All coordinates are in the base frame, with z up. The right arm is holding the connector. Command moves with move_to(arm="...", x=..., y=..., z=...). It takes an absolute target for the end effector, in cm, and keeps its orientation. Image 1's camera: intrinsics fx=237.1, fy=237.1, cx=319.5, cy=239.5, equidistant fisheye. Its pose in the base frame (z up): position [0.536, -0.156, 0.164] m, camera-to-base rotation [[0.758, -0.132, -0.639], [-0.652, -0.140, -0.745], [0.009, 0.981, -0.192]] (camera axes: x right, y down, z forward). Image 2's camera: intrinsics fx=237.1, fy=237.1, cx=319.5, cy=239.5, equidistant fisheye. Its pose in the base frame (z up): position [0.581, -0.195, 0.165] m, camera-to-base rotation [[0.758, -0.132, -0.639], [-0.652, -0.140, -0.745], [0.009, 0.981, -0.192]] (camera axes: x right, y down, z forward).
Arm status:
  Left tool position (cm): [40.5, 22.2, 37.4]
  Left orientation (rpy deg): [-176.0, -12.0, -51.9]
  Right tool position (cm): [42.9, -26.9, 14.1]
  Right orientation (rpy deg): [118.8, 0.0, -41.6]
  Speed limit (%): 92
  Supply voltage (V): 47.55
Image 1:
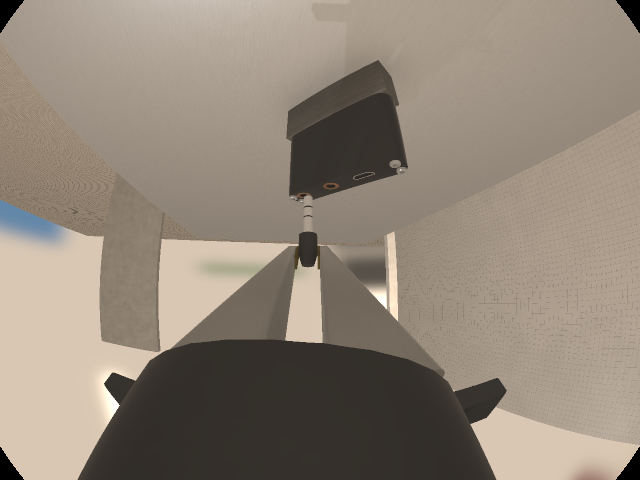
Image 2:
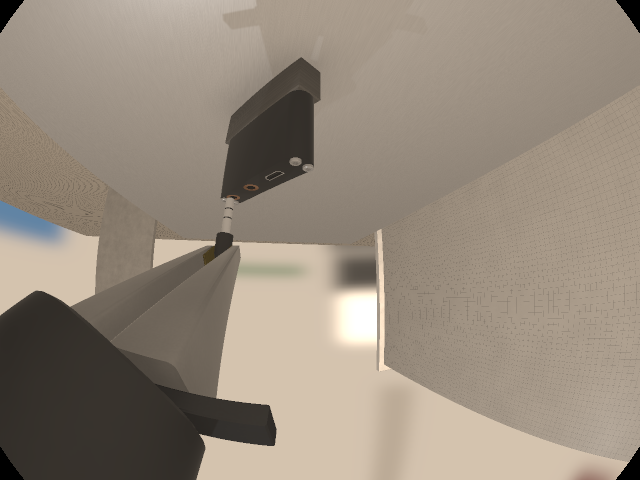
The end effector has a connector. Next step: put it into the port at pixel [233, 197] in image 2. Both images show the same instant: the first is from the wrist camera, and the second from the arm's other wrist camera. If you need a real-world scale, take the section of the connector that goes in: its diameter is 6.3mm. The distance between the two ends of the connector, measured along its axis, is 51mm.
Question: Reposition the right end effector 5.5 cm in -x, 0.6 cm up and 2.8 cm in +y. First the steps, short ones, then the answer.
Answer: Now at [42.9, -26.9, 14.1]
Move by [-5.5, 2.8, 0.6]
x: 42.9 - 5.5 = 37.4
y: -26.9 + 2.8 = -24.1
z: 14.1 + 0.6 = 14.7
Final answer: move_to(arm="right", x=37.4, y=-24.1, z=14.7)
